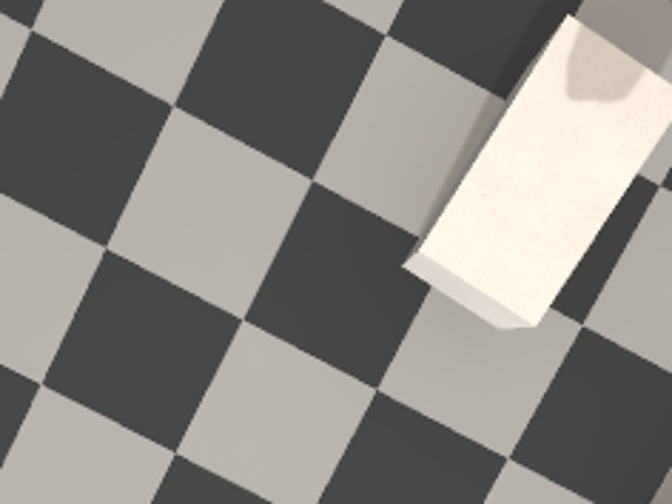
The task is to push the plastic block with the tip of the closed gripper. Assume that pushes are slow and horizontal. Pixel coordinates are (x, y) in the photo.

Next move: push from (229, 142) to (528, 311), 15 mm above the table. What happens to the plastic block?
It slides, and turns counterclockwise by about 60° (seen from above).

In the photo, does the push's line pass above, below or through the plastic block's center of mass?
Below it

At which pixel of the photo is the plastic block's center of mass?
(529, 189)
